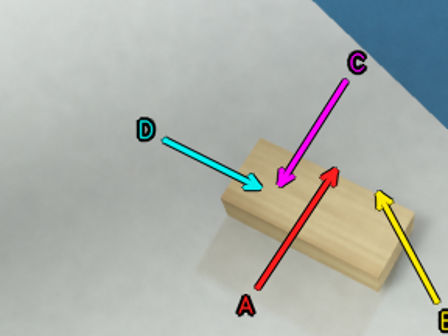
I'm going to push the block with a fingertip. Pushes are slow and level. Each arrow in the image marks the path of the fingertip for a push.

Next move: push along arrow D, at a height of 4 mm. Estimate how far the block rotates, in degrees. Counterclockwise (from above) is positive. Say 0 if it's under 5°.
0
